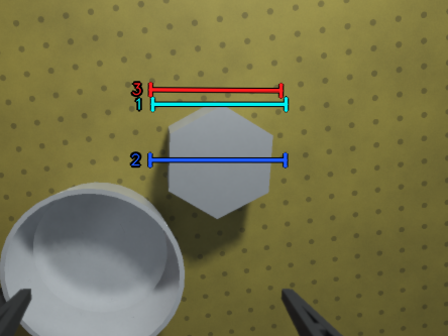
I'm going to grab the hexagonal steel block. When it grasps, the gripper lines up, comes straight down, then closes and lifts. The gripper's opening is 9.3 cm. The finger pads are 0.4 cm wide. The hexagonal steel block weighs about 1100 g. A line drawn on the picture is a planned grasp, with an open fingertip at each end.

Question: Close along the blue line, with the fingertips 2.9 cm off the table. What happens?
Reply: It's held firmly, and lifts cleanly.
